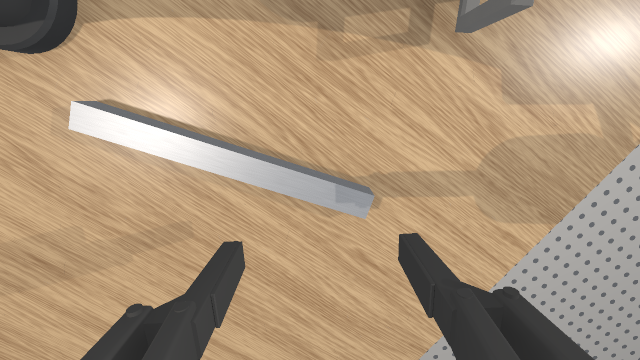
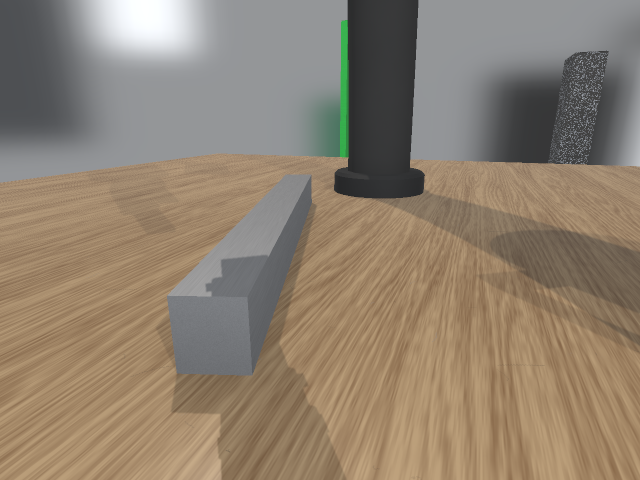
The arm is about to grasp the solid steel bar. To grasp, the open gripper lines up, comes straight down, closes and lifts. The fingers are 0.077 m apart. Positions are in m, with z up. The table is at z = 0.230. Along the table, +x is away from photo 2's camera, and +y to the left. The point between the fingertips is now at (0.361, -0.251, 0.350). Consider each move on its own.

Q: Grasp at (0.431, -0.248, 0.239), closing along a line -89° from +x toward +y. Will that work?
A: Yes

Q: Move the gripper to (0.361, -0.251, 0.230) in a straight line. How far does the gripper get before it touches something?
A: About 0.096 m

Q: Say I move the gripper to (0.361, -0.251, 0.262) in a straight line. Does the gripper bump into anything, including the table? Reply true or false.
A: false
